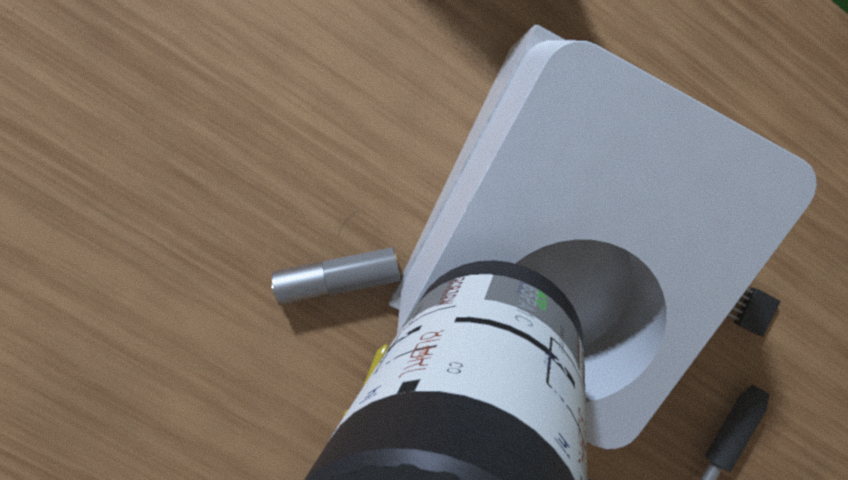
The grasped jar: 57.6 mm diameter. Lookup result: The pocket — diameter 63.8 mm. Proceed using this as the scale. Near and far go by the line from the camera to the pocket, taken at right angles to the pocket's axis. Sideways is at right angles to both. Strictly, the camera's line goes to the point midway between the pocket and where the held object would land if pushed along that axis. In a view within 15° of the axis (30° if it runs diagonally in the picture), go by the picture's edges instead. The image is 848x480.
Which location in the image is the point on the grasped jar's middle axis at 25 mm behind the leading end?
(485, 376)
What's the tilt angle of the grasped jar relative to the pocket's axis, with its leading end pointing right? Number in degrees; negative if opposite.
12.4
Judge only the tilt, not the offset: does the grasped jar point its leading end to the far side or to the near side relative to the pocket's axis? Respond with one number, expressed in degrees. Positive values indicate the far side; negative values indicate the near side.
6.5
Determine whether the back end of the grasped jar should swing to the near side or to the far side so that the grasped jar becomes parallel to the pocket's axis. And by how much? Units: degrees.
6.5° to the far side
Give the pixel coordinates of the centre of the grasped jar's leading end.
(496, 338)
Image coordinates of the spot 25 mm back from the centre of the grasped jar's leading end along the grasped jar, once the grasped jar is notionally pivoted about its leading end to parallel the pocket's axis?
(505, 379)
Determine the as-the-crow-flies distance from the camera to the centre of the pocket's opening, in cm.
21.3 cm
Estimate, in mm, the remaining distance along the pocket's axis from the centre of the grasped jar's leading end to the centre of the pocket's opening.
7 mm
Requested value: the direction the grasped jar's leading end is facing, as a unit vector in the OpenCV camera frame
[0.24, -0.29, 0.92]
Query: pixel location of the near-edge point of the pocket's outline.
(546, 245)
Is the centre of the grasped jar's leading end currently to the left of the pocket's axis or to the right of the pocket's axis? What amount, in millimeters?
26 mm left
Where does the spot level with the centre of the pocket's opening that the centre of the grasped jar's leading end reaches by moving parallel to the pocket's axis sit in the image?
(493, 329)
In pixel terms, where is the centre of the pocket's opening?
(574, 325)
